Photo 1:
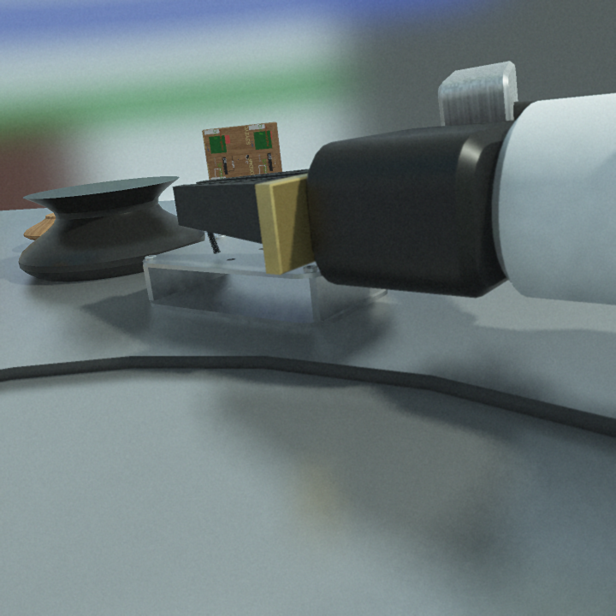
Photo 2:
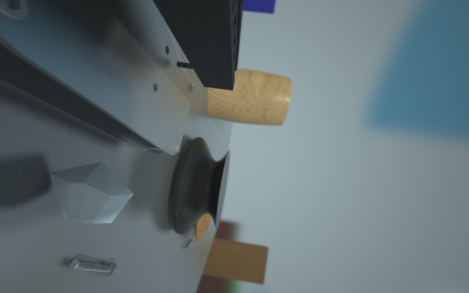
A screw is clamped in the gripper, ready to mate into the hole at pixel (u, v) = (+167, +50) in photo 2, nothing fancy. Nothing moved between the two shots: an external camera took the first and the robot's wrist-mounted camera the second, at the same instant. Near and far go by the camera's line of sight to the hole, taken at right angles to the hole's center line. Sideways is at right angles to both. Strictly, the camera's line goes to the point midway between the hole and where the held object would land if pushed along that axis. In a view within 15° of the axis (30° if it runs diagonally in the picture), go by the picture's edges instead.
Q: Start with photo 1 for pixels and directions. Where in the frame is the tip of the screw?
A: (217, 253)
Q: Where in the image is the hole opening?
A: (230, 259)
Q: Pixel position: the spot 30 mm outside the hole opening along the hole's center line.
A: (219, 181)
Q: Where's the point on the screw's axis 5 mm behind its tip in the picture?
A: (212, 241)
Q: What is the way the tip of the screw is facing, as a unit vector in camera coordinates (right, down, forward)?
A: [0.31, 0.92, 0.24]
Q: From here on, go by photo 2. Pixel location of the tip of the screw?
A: (177, 64)
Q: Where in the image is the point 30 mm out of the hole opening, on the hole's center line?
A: (235, 58)
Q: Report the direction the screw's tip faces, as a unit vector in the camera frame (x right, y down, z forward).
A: [-0.98, -0.09, -0.15]
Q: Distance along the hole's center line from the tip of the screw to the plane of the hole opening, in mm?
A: 2.1 mm
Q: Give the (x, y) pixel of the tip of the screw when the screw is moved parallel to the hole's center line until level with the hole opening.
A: (172, 63)
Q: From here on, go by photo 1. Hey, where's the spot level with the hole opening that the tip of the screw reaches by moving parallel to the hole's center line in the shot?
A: (218, 258)
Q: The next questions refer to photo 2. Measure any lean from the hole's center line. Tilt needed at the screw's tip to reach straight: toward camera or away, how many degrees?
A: Away, 12°
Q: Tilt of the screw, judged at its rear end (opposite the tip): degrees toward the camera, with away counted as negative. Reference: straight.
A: -12°
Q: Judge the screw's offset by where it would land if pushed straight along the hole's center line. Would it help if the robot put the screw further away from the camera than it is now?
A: No
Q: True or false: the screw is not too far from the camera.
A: False
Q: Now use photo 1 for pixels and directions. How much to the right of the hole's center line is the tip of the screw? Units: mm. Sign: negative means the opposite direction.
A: -4.9
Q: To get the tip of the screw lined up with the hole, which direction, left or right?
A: Right
